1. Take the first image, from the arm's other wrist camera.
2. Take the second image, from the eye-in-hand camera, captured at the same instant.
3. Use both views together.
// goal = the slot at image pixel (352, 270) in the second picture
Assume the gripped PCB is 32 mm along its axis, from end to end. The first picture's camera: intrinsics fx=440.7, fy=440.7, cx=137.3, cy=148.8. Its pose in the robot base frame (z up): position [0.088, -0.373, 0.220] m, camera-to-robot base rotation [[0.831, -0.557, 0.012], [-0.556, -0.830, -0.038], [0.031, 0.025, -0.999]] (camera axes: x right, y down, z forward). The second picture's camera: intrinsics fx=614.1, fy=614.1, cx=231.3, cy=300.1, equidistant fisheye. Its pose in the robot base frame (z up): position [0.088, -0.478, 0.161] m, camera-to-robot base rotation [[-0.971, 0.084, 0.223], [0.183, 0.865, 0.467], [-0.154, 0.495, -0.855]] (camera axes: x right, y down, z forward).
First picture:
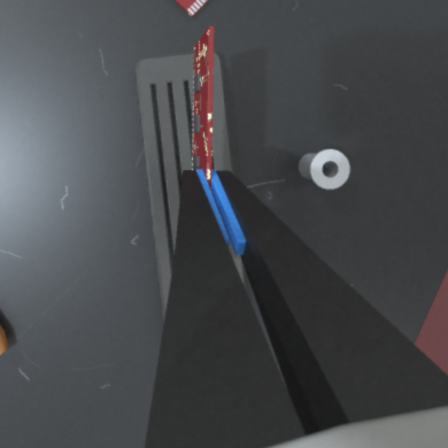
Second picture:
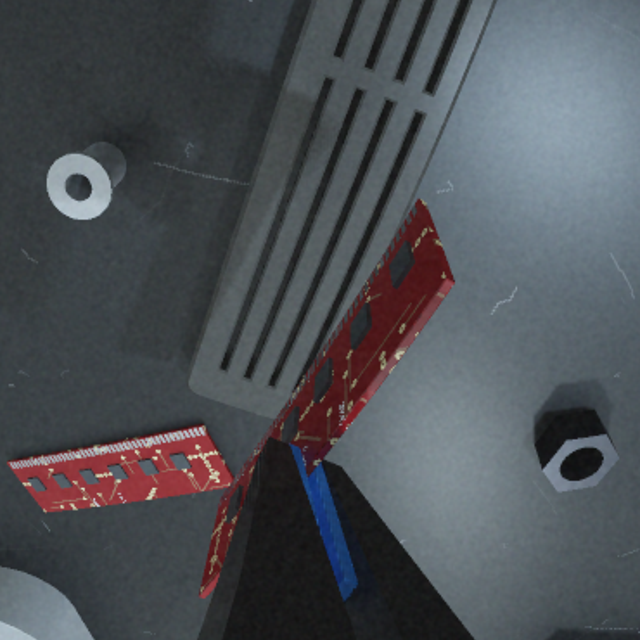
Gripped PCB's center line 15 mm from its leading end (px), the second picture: (303, 423)
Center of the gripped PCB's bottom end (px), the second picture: (307, 377)
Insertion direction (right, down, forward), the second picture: [0.15, -0.49, 0.86]
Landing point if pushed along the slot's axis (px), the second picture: (314, 283)
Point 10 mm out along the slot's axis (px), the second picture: (353, 288)
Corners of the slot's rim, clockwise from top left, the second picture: (413, 119), (420, 122), (299, 391), (293, 389)
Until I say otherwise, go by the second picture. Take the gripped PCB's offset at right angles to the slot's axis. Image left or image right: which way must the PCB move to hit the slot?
Image right
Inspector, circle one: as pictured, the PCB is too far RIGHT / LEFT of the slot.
Left
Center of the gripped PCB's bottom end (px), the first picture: (193, 170)
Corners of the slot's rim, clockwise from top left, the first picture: (151, 88), (155, 88), (176, 273), (172, 274)
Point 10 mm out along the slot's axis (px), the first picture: (166, 183)
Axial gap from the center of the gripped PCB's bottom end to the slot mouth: 43 mm
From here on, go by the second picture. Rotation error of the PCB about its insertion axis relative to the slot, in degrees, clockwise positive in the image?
+7
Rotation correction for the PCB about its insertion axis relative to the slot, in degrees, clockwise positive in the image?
-7
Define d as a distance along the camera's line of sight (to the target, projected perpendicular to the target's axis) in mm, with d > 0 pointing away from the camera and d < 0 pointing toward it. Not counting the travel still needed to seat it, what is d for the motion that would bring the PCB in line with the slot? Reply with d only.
-4
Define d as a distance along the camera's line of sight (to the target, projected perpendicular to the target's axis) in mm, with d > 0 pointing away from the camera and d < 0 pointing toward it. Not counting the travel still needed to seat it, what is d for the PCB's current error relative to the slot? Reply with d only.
4
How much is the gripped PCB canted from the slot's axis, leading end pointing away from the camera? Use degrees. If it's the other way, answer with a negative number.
0
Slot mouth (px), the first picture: (164, 181)
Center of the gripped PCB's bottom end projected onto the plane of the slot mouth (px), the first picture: (179, 163)
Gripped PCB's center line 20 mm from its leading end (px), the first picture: (202, 174)
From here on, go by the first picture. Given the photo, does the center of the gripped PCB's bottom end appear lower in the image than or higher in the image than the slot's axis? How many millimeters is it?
8 mm higher
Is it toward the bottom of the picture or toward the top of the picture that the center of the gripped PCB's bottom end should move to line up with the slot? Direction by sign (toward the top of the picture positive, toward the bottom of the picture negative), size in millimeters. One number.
-8
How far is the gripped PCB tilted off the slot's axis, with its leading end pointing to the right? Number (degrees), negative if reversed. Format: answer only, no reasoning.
0
